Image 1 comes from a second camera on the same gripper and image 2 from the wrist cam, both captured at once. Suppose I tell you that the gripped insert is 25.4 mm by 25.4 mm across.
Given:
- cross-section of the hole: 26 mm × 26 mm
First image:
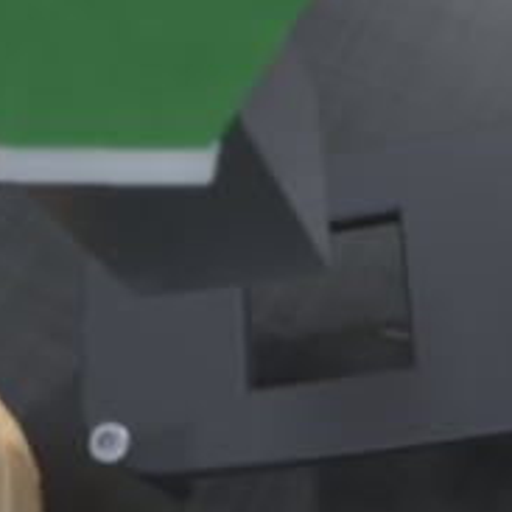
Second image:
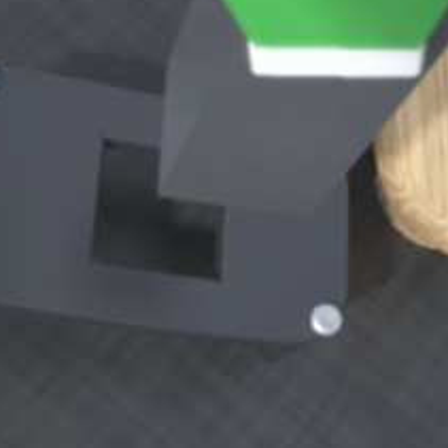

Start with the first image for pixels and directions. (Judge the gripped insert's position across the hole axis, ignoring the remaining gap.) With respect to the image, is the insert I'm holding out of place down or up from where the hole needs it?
up
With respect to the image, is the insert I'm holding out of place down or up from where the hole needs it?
up
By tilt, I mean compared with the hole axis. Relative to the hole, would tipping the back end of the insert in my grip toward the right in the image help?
No
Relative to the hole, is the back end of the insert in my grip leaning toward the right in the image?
Yes
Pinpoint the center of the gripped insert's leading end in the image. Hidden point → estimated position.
[230, 197]
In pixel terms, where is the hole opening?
[321, 298]
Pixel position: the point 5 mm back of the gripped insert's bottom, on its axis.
[221, 183]
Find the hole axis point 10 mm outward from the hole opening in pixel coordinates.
[304, 277]
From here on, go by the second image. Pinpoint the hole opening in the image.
[163, 207]
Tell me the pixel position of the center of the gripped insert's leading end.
[235, 140]
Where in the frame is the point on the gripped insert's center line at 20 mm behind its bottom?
[268, 83]
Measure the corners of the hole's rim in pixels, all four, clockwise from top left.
[106, 136], [228, 159], [222, 278], [93, 258]
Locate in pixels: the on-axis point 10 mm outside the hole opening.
[176, 191]
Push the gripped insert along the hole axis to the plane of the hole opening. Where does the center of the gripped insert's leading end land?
[172, 213]
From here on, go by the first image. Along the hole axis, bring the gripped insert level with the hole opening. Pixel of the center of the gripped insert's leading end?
[308, 295]
